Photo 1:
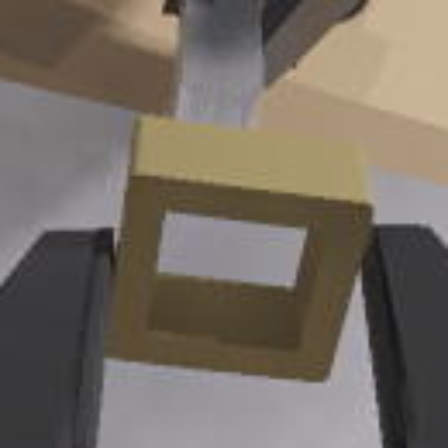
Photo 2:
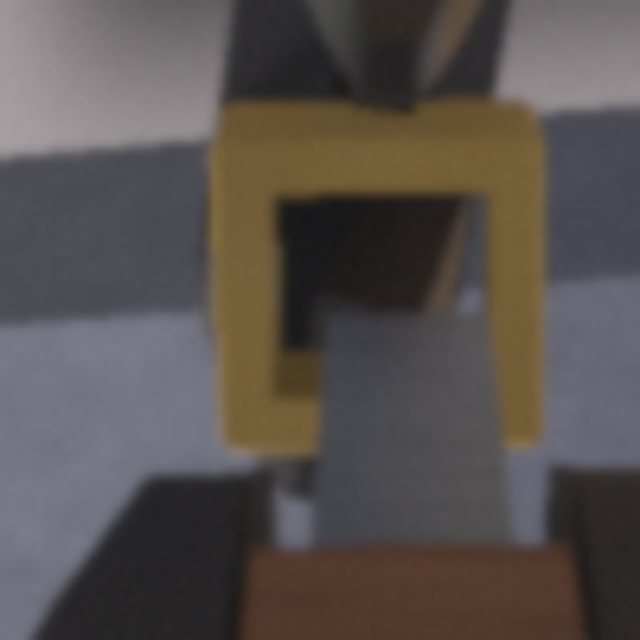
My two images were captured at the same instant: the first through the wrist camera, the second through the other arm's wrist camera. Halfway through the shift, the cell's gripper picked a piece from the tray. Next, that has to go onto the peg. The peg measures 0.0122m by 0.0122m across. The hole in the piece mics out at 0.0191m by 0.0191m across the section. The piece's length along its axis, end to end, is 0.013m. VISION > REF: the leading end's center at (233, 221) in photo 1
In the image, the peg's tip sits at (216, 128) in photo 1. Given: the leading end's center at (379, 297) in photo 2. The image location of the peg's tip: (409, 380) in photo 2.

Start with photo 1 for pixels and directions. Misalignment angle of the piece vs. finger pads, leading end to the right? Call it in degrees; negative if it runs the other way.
0

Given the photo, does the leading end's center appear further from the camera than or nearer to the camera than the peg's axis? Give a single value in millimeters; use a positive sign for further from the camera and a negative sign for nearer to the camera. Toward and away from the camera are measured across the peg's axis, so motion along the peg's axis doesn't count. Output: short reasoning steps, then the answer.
Photo 1: leading end at (233, 221), peg at (216, 128)
Photo 2: leading end at (379, 297), peg at (409, 380)
Let g be the gap along the axis, d the offset away from photo 1's camera, and s the offset to the right in photo 1
s ≈ 2.3 mm
In photo 1 it looks 12.0 mm out along the axis: 0.53 g + 0.85 d - 0.01 s = 12.0
In photo 2 it looks -2.6 mm across the axis (right is positive): 0.99 d - 0.15 s = -2.6
Solving: g = 26.3 mm, d = -2.3 mm
=> -2.3

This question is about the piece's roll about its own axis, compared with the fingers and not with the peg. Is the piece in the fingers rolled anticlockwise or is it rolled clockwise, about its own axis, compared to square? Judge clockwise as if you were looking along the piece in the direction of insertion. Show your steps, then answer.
Across its leading end, its midline runs from (122, 207) to (343, 235)
Square in the fingers, that would run from (121, 223) to (345, 220)
So it's rolled about 10° clockwise
=> clockwise

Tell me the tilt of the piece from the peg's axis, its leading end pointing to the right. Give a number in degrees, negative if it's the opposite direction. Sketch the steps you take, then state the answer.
Leading end at (233, 221)
10 mm back along its center line: (234, 270)
If it were straight, that would be at (234, 270)
The difference has a component of 0.3 px to the left
At about 8.15 px/mm, that's 0.3 / 8.15 = 0.0 mm
Its tail end leans asin(0.0 / 10) = 0° that way
=> 0

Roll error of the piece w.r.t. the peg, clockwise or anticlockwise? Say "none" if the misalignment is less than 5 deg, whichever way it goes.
none

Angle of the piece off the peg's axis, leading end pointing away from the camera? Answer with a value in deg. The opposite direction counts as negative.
0

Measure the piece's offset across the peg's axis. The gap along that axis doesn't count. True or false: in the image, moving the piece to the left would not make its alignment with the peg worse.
True

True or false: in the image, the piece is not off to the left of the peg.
True
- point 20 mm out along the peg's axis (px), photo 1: (216, 208)
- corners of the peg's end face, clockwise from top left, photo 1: (191, 100), (250, 107), (241, 156), (183, 149)
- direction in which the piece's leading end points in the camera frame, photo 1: [0.01, -0.56, 0.83]
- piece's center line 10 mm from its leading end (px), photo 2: (380, 263)
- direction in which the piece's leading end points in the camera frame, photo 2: [0.00, 0.32, -0.95]
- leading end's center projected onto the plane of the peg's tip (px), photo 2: (376, 403)
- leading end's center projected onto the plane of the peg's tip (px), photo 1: (232, 115)
